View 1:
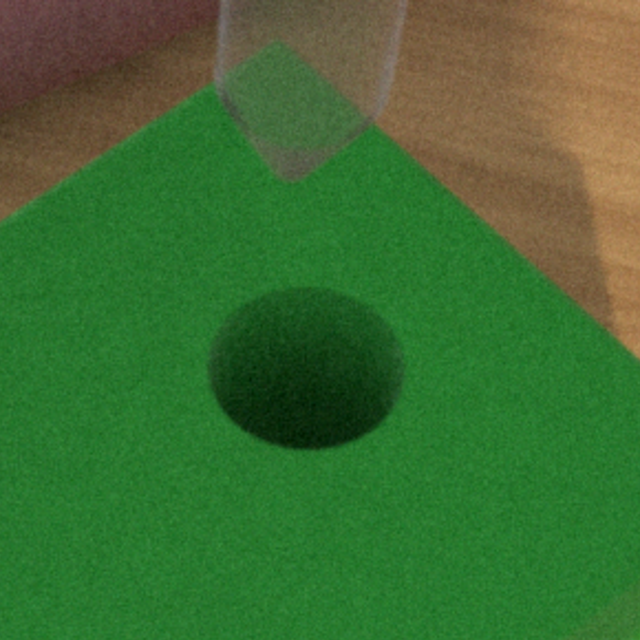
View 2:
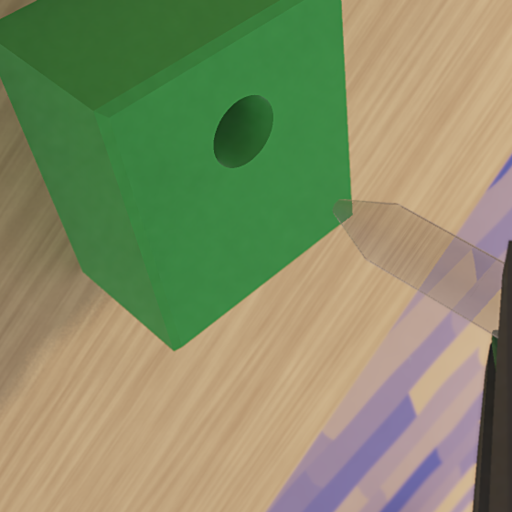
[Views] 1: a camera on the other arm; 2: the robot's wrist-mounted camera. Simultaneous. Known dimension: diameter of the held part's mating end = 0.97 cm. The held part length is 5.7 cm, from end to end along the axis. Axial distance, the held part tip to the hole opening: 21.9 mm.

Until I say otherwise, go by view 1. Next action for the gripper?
Swing the held part's tail end 2° left and 5° farther from the camera, pivoting on its tip. Move the held part 1.9 mm right. Then push it straight in.
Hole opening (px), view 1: (306, 367)
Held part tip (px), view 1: (290, 164)
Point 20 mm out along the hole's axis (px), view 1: (322, 175)
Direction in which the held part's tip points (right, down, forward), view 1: [0.01, 0.40, 0.92]
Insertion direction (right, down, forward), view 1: [0.05, 0.48, 0.88]
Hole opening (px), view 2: (244, 132)
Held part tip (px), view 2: (337, 206)
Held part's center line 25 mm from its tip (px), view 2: (474, 284)
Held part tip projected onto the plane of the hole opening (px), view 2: (242, 143)
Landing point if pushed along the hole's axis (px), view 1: (276, 376)
